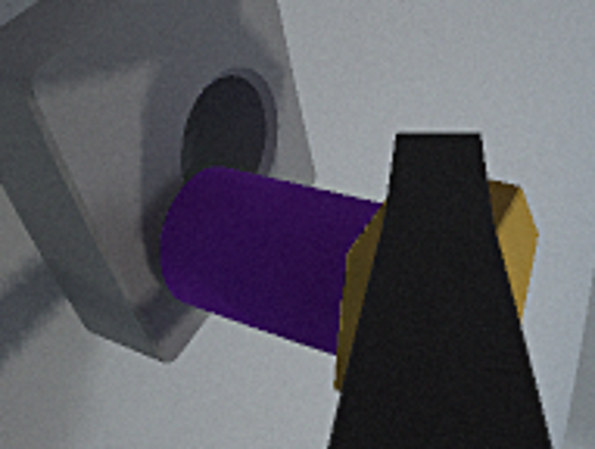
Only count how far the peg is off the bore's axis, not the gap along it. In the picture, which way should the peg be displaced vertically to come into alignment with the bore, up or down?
Up
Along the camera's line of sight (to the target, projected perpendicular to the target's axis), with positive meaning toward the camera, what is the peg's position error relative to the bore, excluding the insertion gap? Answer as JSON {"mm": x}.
{"mm": 7.5}
